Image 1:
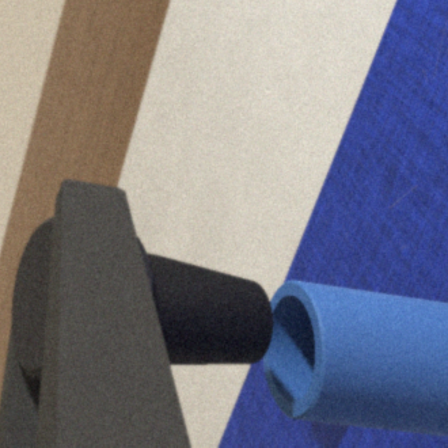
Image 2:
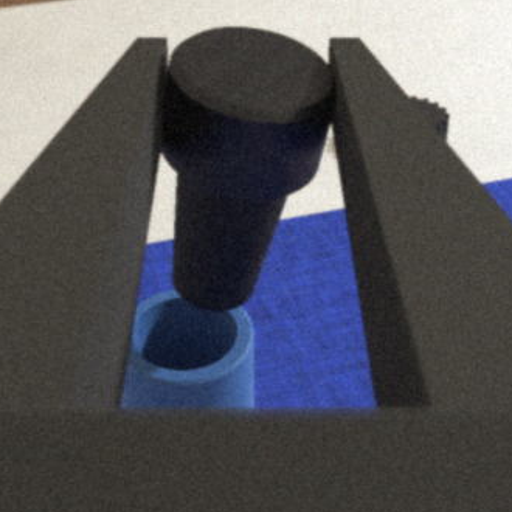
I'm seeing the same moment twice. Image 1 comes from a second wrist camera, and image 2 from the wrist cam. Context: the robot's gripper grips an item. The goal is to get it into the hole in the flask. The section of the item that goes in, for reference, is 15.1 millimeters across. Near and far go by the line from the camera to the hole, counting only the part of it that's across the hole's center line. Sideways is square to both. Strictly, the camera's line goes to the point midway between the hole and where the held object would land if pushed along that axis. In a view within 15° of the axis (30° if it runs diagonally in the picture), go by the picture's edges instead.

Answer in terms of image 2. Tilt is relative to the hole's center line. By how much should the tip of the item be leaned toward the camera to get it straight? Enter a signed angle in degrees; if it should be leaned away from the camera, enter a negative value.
7°

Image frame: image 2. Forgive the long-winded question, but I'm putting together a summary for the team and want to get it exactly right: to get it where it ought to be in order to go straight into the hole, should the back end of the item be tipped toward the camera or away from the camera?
Away

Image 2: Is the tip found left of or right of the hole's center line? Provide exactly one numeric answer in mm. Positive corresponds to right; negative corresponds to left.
4

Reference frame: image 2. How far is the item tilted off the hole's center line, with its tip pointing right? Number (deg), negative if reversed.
-9

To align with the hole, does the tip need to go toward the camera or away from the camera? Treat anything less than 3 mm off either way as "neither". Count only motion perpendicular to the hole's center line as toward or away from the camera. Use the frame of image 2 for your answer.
neither

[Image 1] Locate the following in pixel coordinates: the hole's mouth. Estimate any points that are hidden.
[290, 346]

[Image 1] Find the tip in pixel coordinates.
[248, 321]

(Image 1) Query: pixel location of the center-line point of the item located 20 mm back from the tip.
[139, 306]

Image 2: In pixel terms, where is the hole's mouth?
[185, 331]

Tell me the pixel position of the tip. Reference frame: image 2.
[213, 279]

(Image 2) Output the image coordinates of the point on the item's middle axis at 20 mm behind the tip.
[235, 170]

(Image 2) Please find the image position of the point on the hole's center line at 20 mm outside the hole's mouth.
[180, 218]

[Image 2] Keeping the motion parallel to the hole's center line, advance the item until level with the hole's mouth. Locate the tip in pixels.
[214, 327]

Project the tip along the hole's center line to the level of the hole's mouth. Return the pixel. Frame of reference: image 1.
[300, 328]

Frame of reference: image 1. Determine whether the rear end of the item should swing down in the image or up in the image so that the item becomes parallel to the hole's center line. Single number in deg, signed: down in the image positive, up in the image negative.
0

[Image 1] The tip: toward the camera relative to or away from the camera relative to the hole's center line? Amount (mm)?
Toward, 3 mm

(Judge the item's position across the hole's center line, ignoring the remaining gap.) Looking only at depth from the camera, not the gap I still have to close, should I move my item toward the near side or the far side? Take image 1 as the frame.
Toward the far side.

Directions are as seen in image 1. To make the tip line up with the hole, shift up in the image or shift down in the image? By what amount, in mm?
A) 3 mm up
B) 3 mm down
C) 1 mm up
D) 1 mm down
B

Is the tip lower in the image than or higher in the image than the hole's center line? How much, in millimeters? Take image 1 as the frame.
Higher, 3 mm
